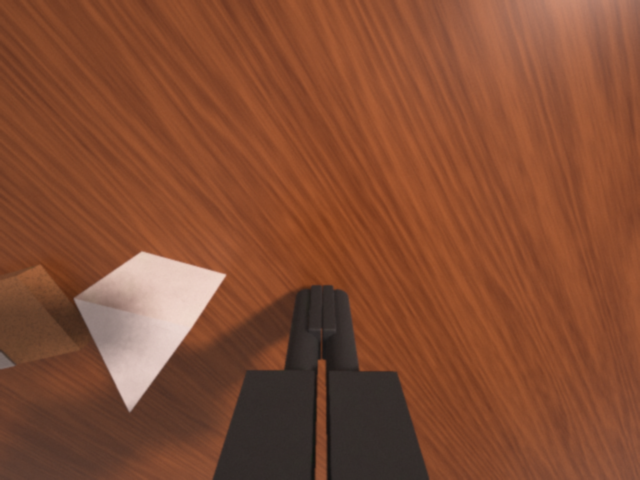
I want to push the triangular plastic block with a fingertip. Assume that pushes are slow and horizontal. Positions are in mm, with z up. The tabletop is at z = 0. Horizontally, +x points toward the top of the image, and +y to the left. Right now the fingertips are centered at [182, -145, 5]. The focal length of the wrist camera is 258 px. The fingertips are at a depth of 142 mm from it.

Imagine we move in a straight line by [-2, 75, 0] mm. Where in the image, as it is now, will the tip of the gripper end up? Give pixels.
[187, 300]

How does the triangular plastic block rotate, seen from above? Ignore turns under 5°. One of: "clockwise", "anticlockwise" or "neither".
anticlockwise
